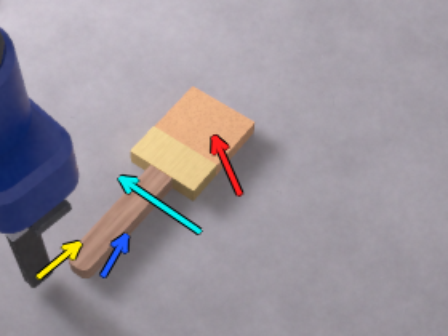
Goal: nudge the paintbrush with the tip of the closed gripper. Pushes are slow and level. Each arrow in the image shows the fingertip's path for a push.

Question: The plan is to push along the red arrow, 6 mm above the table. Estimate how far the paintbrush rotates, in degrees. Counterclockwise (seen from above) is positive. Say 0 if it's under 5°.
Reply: 15

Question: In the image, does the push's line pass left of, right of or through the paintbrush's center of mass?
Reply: Right of it

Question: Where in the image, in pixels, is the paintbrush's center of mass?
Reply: (168, 168)

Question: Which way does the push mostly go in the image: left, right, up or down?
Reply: up

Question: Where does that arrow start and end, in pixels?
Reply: From (239, 193) to (214, 138)
